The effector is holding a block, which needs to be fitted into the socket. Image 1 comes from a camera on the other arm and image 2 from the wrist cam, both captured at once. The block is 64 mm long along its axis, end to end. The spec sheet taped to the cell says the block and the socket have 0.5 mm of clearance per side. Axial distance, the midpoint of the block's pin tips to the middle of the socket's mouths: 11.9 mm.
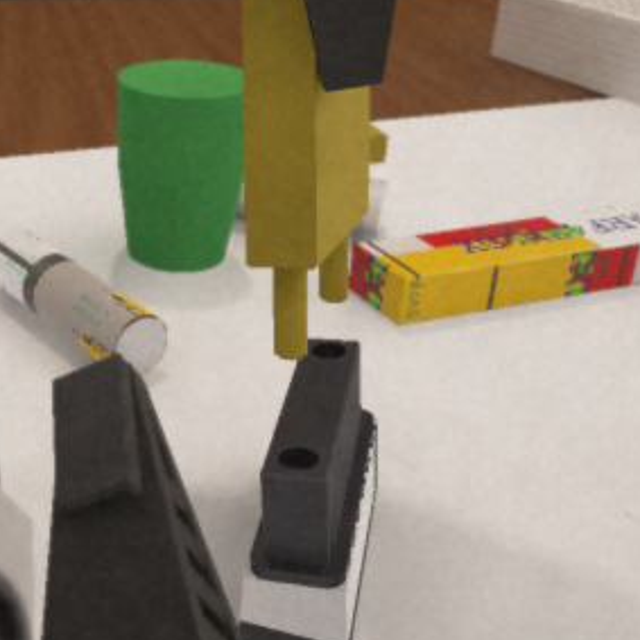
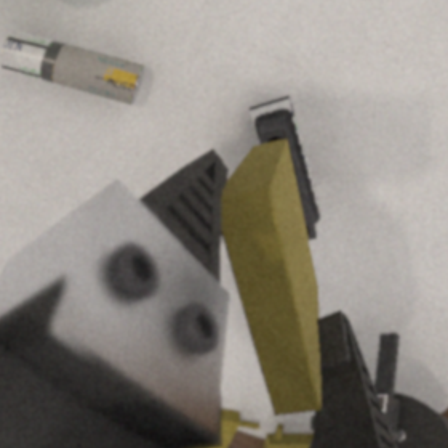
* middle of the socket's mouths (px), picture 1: (314, 400)
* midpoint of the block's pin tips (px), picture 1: (314, 326)
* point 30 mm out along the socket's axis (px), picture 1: (309, 210)
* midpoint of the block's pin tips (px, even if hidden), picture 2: (289, 206)
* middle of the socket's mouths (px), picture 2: (289, 190)
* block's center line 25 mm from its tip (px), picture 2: (285, 235)
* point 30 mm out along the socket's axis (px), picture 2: (290, 239)
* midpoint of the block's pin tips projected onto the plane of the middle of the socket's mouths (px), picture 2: (289, 188)
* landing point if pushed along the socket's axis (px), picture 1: (316, 398)
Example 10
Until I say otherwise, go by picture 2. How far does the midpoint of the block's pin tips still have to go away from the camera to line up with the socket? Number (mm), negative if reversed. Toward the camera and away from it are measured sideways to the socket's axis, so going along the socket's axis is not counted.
0.5
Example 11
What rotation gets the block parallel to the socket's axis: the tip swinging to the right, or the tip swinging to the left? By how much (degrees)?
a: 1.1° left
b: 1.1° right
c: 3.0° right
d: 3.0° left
d
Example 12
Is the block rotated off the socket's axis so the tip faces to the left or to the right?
right
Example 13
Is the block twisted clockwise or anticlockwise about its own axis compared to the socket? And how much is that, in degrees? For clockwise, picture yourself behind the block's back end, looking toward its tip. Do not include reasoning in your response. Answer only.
2.9° clockwise
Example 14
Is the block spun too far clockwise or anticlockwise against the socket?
clockwise
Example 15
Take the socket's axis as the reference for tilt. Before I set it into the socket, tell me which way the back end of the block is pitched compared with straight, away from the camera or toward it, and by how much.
Toward the camera by 11.0°
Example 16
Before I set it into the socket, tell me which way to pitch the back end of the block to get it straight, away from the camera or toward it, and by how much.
Away from the camera by 11.0°
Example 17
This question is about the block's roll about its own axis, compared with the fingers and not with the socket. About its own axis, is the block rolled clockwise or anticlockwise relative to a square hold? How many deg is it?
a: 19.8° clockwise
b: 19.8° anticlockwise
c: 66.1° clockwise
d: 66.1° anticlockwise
a
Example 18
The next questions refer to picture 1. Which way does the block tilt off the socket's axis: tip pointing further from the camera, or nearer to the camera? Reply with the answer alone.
nearer
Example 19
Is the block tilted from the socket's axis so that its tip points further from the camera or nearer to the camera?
nearer
